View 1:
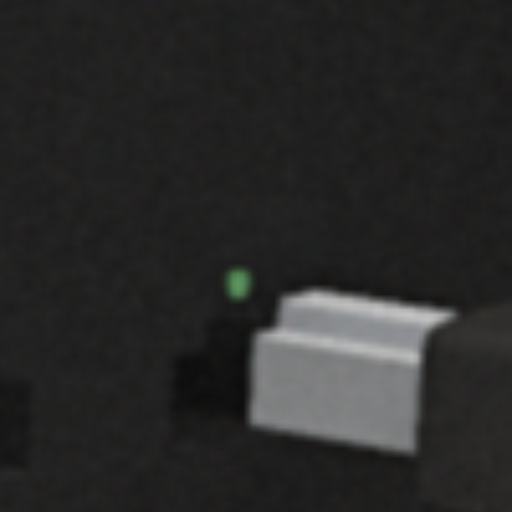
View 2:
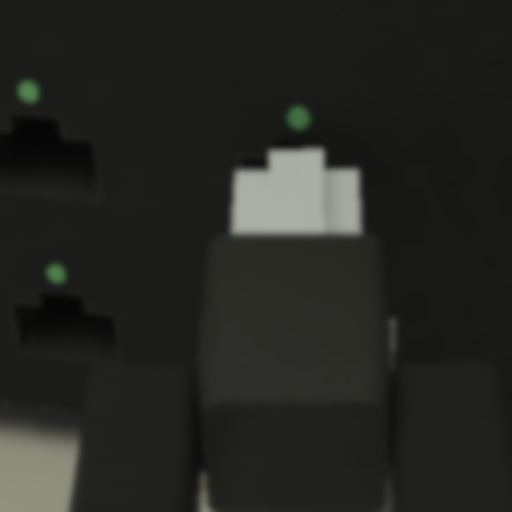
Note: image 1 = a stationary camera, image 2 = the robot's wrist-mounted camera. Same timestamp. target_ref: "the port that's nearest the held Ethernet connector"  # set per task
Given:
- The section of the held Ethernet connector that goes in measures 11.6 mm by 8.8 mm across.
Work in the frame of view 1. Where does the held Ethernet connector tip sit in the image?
(291, 368)

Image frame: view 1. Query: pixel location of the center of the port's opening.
(228, 394)

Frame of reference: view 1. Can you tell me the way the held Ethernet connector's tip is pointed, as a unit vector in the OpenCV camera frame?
[-0.84, -0.17, 0.52]

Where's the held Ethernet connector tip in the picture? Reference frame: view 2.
(297, 198)

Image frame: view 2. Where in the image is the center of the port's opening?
(300, 192)

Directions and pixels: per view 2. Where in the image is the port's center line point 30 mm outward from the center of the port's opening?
(230, 382)

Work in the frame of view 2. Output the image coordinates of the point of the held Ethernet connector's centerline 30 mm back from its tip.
(295, 400)

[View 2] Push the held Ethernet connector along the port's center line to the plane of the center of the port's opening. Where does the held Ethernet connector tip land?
(308, 168)

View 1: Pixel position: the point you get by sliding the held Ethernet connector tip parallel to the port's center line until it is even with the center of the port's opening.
(238, 356)

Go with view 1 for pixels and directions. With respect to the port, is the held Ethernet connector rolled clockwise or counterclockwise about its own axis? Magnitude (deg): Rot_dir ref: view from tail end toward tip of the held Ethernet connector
0°

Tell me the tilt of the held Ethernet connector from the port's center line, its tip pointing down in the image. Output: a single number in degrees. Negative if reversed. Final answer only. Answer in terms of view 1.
4

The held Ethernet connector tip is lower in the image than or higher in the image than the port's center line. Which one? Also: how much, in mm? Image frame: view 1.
Higher, 3 mm

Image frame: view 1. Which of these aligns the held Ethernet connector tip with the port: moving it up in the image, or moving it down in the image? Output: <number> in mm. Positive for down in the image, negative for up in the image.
3

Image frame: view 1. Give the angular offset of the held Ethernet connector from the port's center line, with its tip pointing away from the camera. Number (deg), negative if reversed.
-11
